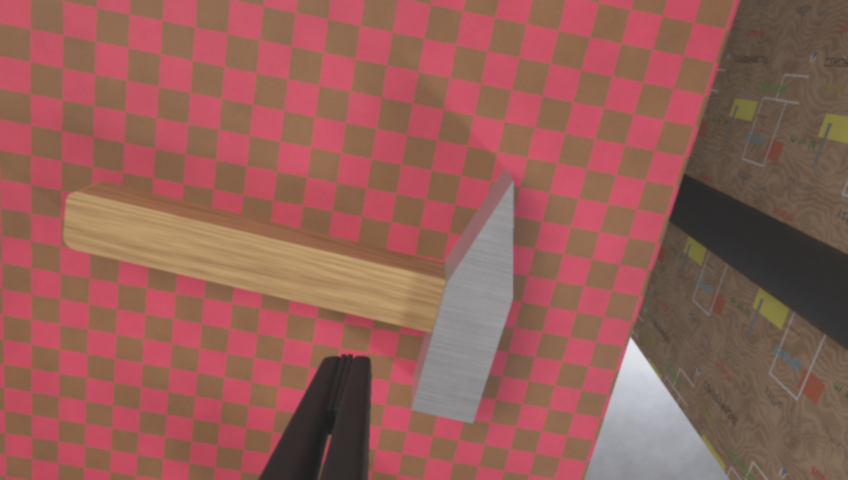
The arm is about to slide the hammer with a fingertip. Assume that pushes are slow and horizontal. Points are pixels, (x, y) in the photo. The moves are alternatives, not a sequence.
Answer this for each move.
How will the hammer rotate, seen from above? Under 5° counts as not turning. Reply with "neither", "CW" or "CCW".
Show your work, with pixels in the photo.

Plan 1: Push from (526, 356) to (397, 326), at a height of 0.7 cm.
Center of mass: (448, 309)
Looking along the push, its line passes 1.8 cm left of the center of mass.
Pushing on the left turns it clockwise.
Answer: CW

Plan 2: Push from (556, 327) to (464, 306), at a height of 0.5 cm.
Center of mass: (448, 309)
The line of the push goes through the center of mass.
That leaves almost no lever to turn it.
Answer: neither

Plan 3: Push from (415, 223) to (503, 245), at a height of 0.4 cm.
Center of mass: (448, 309)
Looking along the push, its line passes 3.4 cm left of the center of mass.
Pushing on the left turns it clockwise.
Answer: CW
